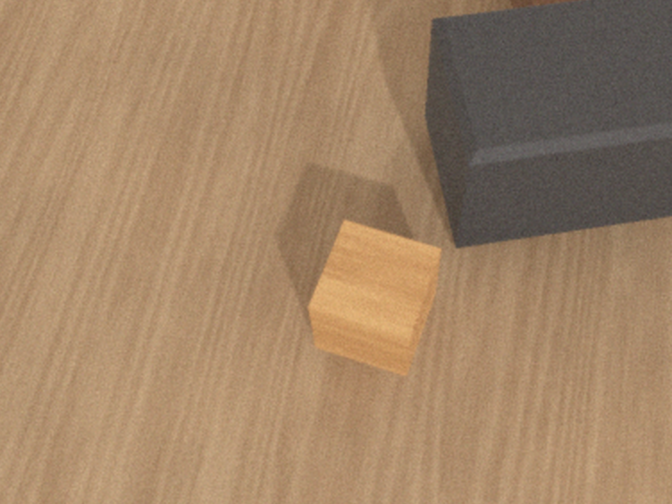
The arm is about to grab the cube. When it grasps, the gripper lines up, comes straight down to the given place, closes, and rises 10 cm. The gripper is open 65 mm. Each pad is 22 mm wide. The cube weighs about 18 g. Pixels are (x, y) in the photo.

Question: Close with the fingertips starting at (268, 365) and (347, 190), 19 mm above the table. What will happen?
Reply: It's held firmly, and lifts cleanly.
